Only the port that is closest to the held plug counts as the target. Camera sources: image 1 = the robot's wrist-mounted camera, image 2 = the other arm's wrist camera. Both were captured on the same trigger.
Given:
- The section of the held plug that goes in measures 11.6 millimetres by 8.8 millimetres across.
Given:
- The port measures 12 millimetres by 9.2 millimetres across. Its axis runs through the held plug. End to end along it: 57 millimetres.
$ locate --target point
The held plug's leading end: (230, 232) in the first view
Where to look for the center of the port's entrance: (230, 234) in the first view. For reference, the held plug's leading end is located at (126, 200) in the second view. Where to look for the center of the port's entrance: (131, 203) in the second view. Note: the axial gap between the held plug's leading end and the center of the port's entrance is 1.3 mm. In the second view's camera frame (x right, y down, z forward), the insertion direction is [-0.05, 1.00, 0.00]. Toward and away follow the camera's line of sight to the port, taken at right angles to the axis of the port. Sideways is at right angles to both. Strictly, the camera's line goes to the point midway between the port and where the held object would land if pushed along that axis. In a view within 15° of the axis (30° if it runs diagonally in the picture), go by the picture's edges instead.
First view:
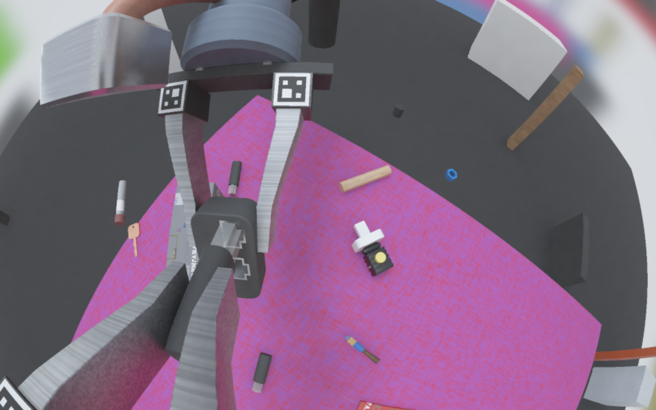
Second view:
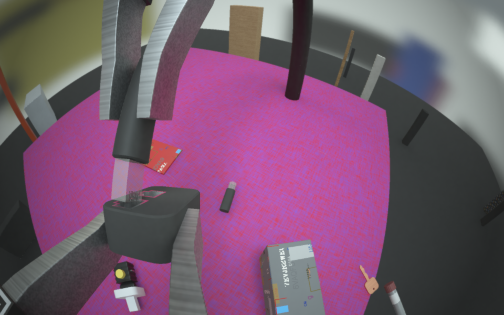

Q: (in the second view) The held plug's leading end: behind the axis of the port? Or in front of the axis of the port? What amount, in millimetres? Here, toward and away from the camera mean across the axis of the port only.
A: 1.3 mm in front
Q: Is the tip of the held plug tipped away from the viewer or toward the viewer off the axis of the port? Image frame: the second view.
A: toward
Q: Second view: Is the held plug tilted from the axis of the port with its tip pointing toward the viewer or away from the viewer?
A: toward
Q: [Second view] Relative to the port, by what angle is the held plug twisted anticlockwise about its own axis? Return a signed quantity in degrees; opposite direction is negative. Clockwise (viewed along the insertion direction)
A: 0
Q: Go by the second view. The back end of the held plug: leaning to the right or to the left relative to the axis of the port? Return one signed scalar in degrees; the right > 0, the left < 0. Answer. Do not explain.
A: 7
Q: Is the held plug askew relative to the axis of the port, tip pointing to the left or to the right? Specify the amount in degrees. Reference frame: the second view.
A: 7 degrees left
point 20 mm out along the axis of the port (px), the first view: (215, 263)
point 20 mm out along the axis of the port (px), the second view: (130, 149)
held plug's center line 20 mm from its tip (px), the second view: (132, 147)
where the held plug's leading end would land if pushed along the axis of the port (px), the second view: (127, 204)
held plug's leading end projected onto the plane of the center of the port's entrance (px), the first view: (231, 231)
